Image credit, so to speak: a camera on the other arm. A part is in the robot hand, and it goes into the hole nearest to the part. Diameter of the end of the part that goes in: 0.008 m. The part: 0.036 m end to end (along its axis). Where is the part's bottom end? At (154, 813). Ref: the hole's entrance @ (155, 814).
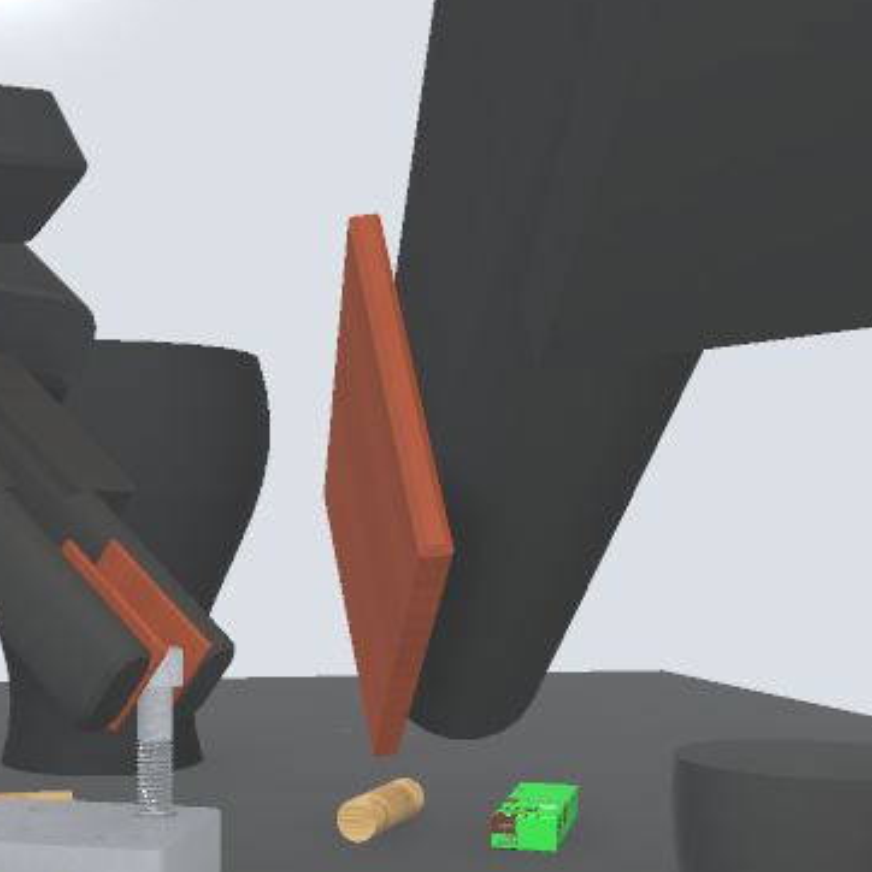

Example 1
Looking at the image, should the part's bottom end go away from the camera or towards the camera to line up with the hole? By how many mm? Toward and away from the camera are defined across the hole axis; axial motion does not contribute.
Can't tell exactly from this view: somewhere between 5 mm towards and 7 mm away. I'd look again from closer, or from another side.
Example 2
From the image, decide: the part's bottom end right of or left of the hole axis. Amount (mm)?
0 mm
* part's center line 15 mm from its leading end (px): (154, 744)
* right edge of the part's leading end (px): (172, 813)
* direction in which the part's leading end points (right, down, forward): [-0.01, 1.00, 0.10]
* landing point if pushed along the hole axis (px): (154, 813)
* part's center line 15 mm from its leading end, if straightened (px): (154, 744)
